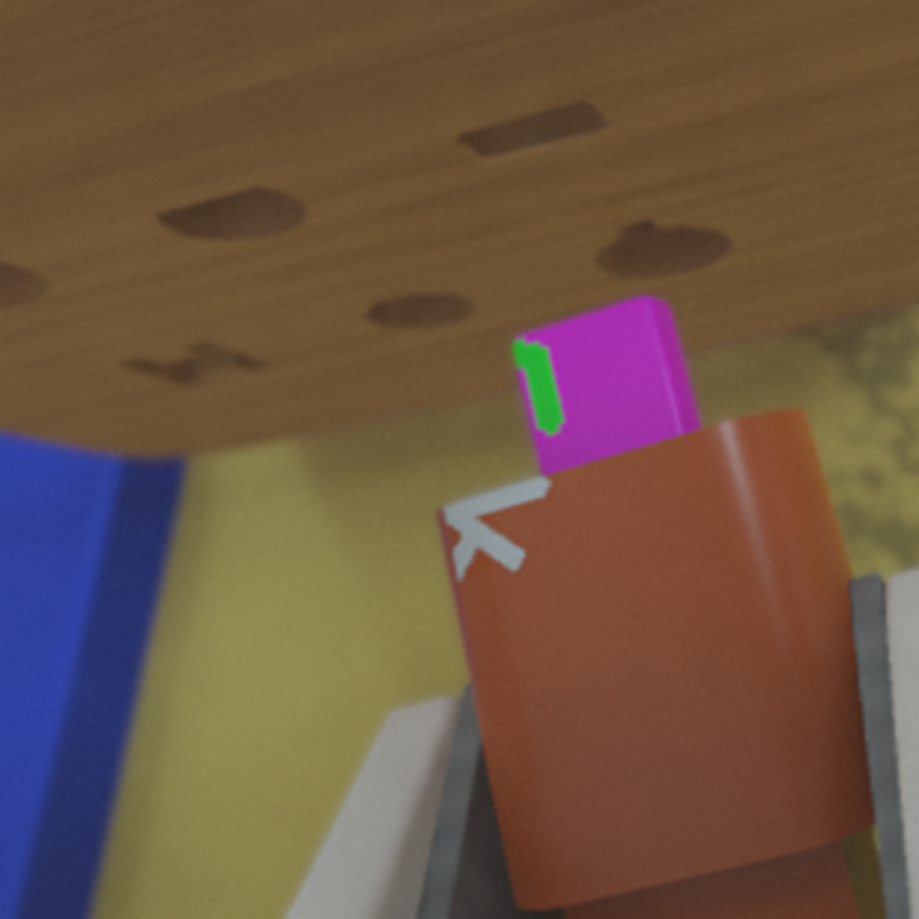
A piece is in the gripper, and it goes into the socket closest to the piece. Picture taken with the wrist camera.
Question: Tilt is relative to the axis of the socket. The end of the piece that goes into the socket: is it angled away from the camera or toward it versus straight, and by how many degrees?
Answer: Toward the camera, 8°
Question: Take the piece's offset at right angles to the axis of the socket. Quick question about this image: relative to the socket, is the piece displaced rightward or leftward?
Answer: It's displaced rightward.
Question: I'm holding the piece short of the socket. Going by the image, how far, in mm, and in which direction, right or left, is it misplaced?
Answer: 2.0 mm, right
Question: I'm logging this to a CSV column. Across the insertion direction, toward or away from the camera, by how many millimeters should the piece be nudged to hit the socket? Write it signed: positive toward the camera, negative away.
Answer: -2.8
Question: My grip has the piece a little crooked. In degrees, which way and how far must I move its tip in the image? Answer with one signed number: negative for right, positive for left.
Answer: -8°
